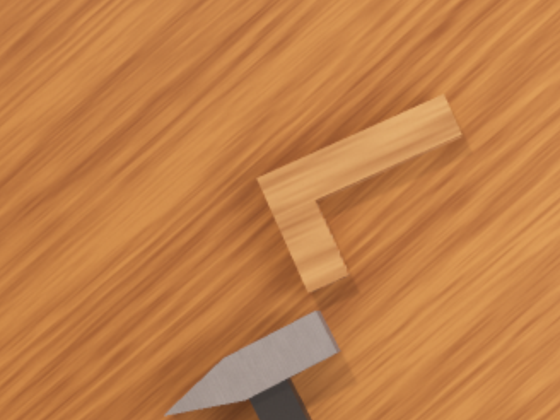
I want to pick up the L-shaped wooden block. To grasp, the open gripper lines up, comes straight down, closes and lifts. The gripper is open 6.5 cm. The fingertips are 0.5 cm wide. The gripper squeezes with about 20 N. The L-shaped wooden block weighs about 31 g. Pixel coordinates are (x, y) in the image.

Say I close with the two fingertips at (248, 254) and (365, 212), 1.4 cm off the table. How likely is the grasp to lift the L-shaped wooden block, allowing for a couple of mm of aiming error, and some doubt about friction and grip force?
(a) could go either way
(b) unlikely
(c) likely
a
